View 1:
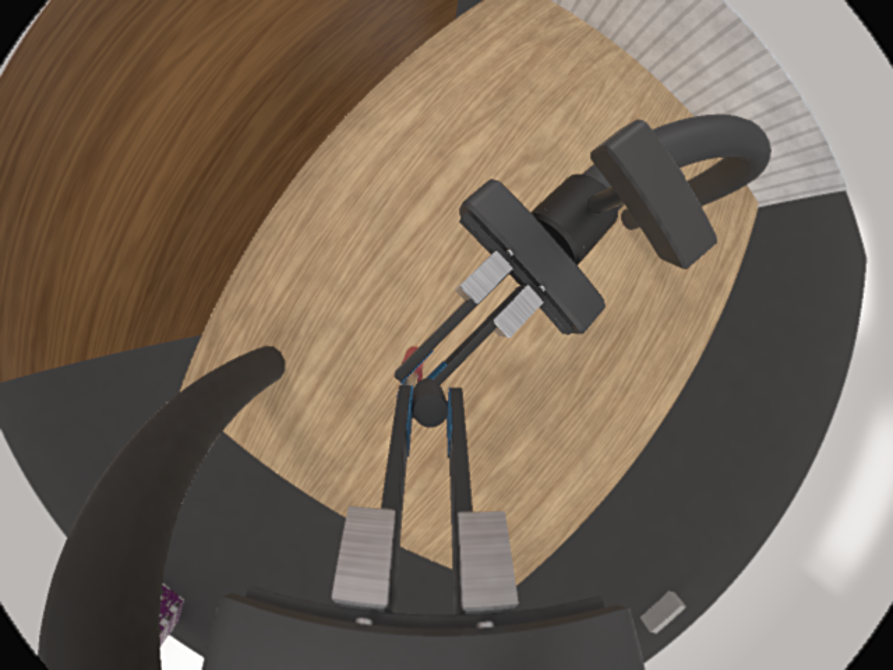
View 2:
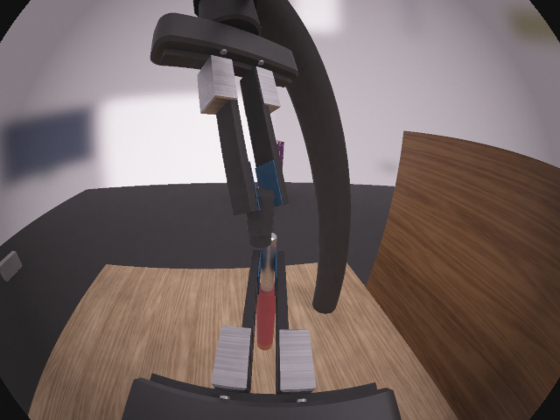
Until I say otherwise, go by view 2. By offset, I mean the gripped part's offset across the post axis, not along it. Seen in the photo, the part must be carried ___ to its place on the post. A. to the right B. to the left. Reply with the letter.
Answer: A
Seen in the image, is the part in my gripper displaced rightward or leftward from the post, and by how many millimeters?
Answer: Leftward, 6.6 mm
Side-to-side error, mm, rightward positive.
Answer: -6.6 mm
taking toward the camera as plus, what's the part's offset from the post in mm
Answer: +12.2 mm
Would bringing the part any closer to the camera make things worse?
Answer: Yes
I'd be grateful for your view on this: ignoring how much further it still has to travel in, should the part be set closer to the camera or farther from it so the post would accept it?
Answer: farther
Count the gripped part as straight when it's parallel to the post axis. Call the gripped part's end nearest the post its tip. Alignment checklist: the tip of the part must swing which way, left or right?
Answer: left
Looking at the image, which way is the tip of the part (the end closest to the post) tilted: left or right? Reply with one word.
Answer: right
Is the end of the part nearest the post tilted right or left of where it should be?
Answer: right
